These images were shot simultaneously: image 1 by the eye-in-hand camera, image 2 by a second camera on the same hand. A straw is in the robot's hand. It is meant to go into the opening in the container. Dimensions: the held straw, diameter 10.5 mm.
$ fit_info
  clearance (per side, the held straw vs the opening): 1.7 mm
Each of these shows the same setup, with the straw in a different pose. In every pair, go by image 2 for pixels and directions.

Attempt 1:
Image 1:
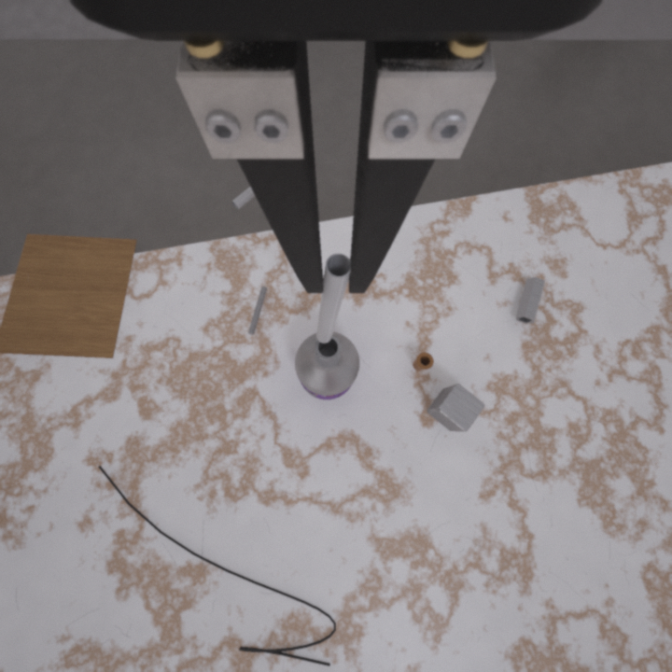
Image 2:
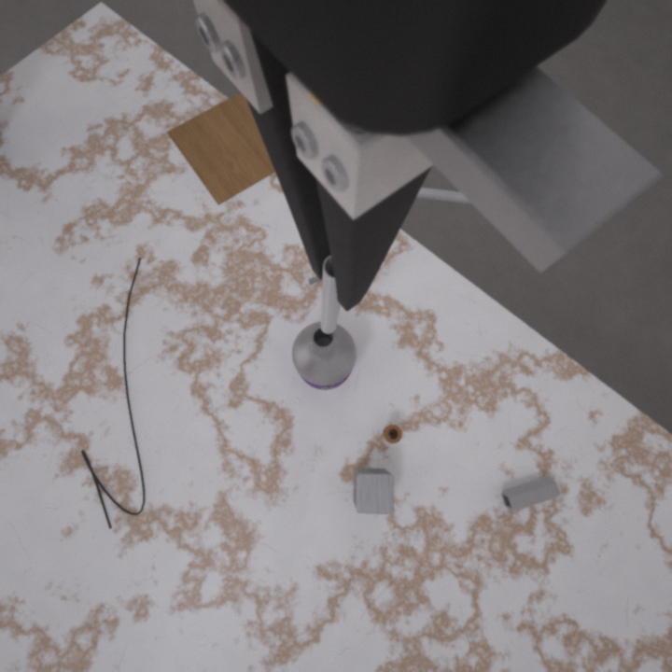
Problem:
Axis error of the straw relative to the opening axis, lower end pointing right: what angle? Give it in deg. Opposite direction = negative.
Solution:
-2
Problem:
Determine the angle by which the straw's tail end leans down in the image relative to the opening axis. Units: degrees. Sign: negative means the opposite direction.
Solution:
+2
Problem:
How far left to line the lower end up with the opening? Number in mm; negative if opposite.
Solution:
+3.6
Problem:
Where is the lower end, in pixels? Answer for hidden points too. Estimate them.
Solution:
(328, 326)
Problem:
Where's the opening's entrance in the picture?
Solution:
(323, 337)

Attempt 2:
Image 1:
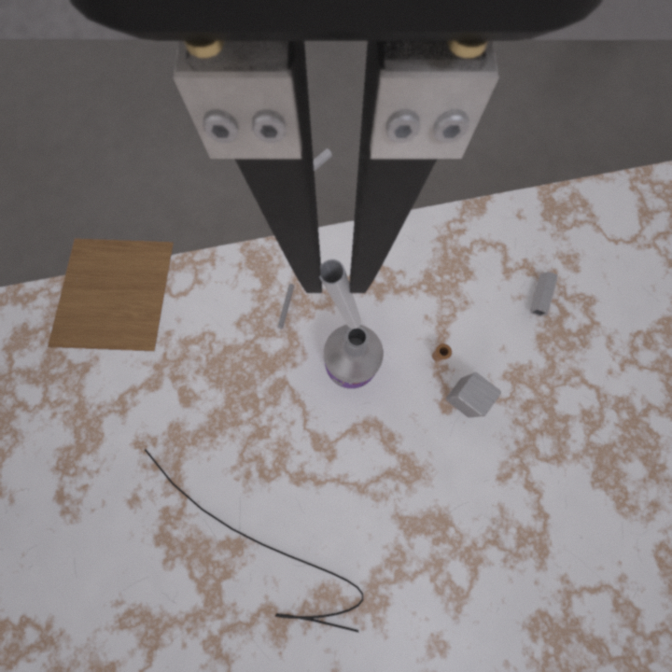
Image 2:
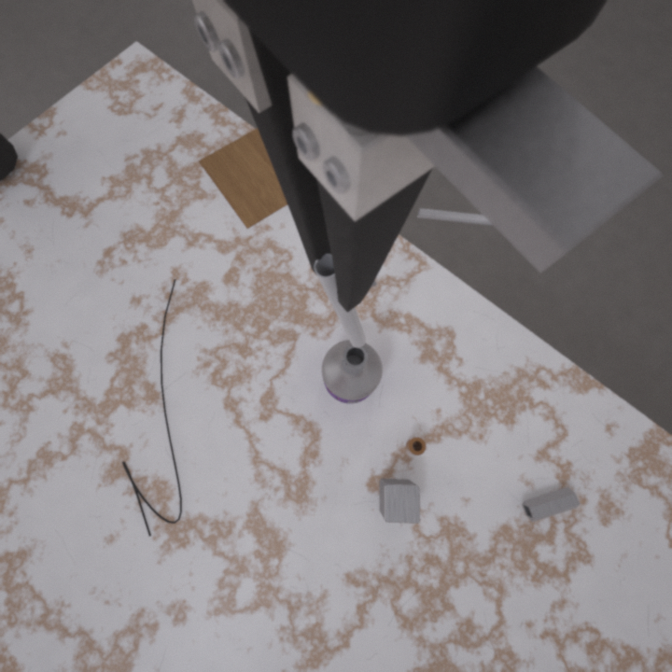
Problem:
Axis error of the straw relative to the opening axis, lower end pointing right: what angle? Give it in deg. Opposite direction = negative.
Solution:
+10
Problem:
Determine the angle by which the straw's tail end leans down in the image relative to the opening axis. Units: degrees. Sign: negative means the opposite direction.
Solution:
-2
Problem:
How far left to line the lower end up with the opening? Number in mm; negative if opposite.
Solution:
+0.4
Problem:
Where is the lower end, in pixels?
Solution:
(358, 340)
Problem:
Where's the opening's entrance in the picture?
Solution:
(355, 356)

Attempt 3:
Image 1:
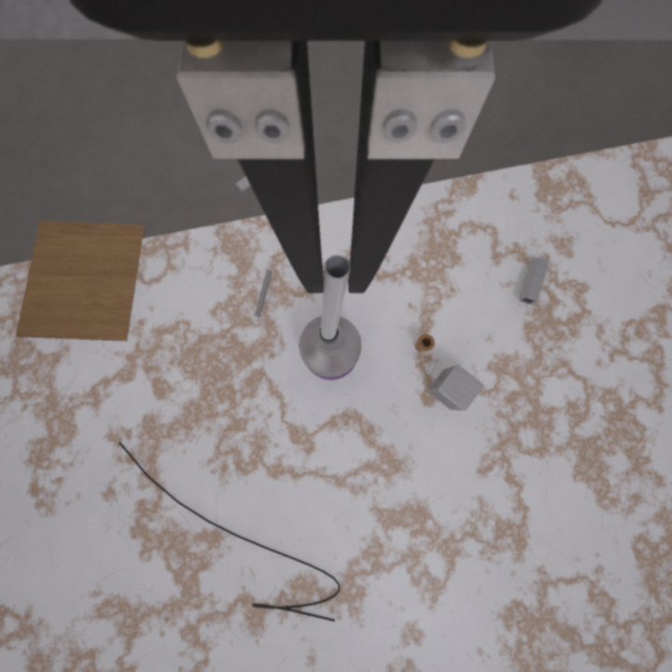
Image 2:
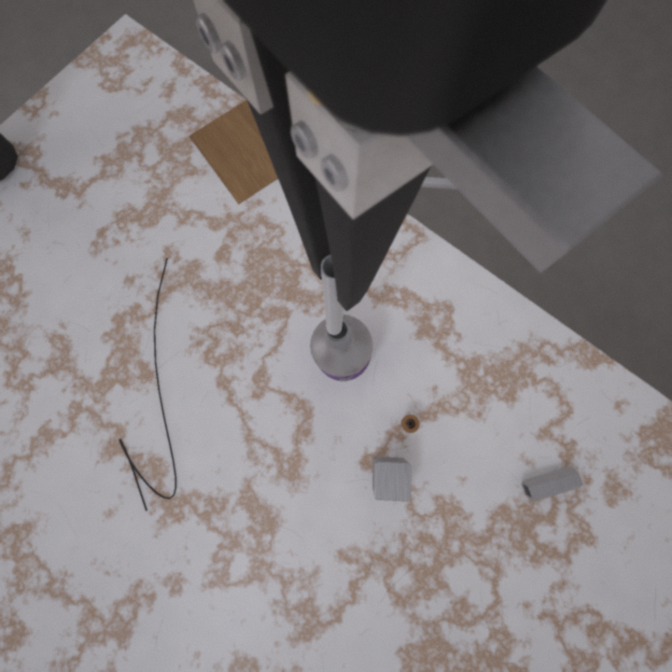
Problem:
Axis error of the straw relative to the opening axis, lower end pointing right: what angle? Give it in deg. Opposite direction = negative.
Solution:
-4
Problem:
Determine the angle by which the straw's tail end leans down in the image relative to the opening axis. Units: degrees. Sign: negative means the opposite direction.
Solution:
+1
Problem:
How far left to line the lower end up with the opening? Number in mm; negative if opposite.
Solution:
-2.0
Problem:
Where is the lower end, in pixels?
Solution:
(334, 327)
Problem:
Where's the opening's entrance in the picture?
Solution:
(337, 329)

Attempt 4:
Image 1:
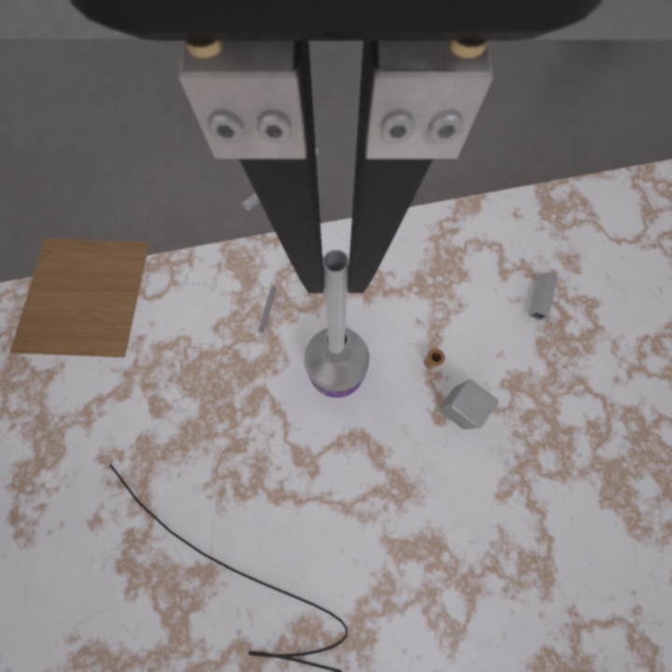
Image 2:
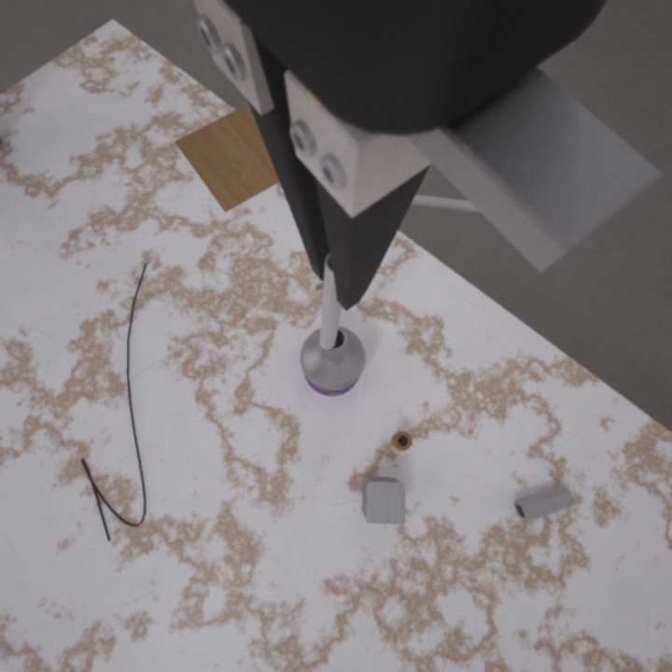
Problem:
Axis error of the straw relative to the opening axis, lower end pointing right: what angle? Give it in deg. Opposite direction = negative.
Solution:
-2
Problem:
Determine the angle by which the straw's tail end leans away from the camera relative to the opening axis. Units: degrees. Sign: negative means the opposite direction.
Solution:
+2
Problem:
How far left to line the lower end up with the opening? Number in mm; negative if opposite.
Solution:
-4.8
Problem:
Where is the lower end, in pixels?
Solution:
(327, 342)
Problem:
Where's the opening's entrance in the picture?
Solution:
(334, 338)

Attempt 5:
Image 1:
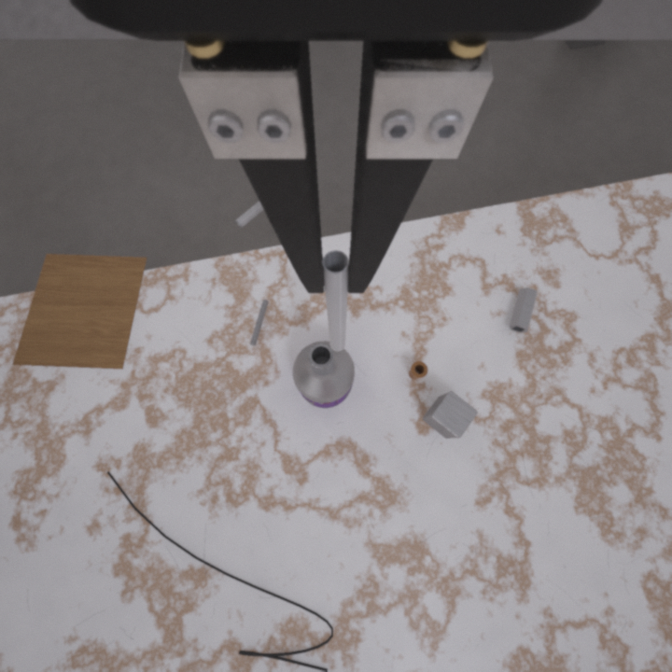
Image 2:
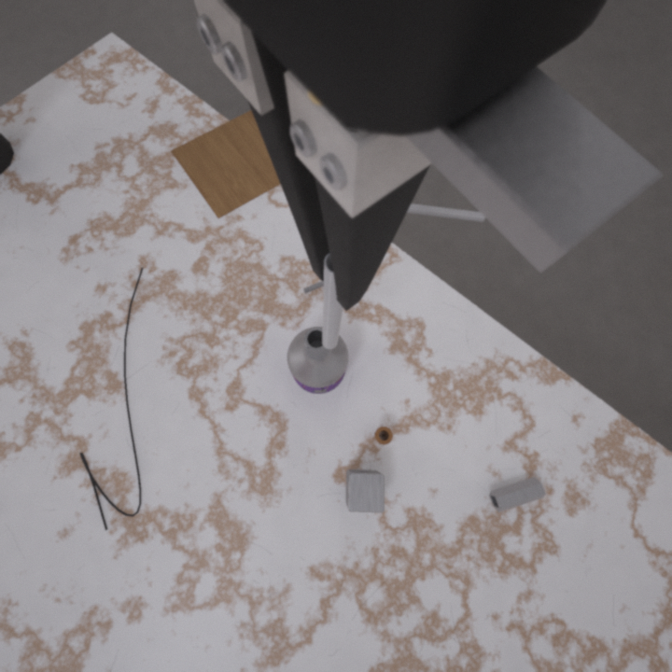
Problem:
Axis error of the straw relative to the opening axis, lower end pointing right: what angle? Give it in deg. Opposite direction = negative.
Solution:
-1
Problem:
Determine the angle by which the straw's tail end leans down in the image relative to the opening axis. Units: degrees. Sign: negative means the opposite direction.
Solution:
-1
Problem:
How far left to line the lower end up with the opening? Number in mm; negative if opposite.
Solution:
+9.7
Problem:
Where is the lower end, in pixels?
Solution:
(329, 341)
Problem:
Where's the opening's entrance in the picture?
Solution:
(316, 338)

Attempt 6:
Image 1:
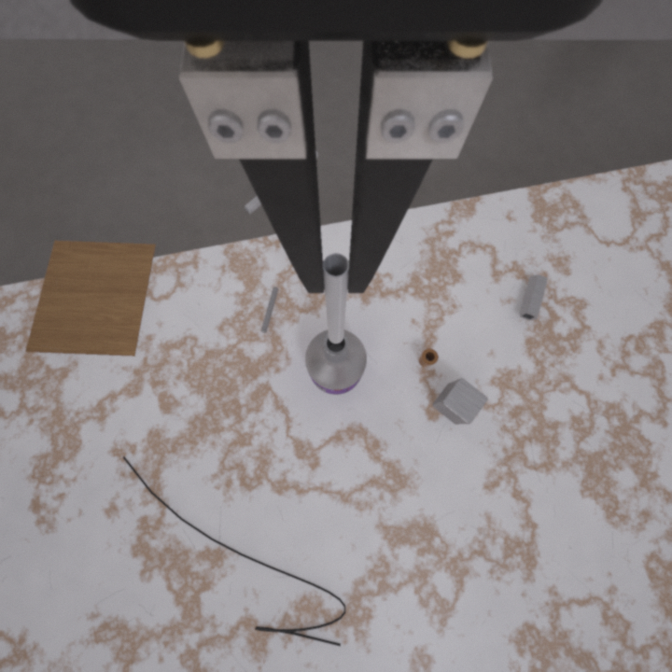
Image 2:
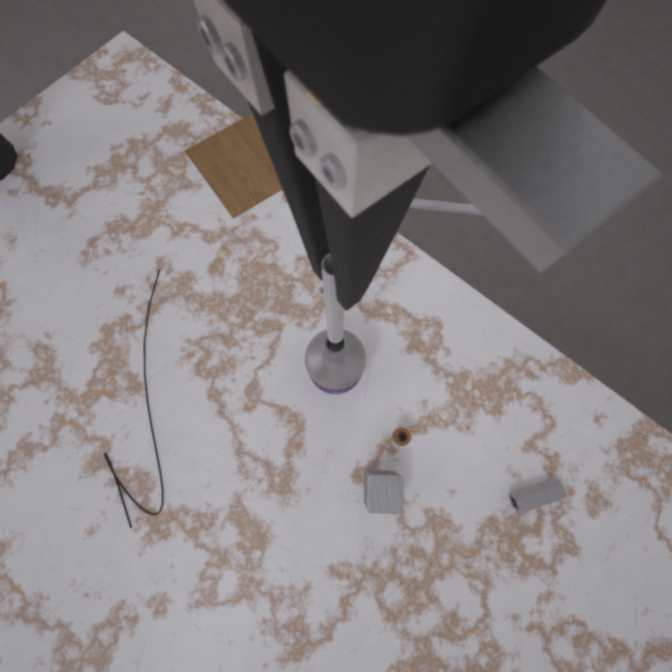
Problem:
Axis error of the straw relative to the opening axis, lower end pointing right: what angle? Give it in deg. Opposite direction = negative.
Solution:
0
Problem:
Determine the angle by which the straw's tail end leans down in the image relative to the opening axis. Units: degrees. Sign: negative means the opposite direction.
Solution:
0
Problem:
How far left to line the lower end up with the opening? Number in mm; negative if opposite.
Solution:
0.0
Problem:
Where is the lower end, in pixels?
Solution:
(335, 335)
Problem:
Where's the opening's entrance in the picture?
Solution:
(335, 342)
